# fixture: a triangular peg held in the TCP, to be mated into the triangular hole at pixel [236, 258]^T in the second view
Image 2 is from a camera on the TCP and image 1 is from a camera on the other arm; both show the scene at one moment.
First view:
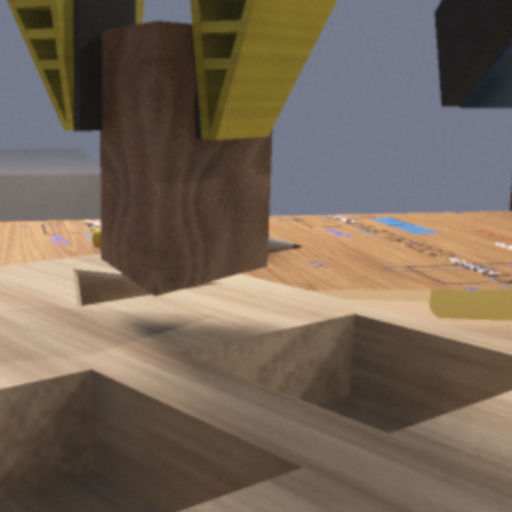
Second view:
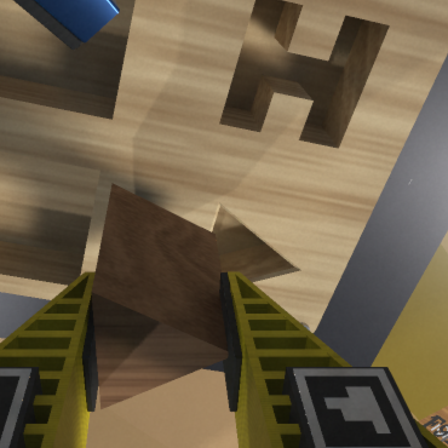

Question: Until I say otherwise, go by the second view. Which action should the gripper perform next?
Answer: Roll the triangular peg 12.5° clockwise, as seen from its back end. Shift the triangular peg 0.0264 m right and 0.0197 m away from the camera. Then guide it straight in.
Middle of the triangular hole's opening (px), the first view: x=124, y=285
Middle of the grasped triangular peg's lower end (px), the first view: x=174, y=272
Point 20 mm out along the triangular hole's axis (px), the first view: x=124, y=198
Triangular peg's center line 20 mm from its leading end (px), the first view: x=175, y=168
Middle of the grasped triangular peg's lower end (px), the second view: x=148, y=233
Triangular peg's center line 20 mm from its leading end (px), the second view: x=146, y=277
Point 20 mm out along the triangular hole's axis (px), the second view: x=246, y=301
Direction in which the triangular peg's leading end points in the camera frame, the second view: [0.00, -0.43, 0.90]
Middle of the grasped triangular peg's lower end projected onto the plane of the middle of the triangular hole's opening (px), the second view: x=148, y=216
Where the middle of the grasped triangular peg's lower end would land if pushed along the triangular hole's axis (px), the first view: x=174, y=319

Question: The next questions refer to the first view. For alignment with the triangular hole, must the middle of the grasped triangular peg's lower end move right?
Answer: No
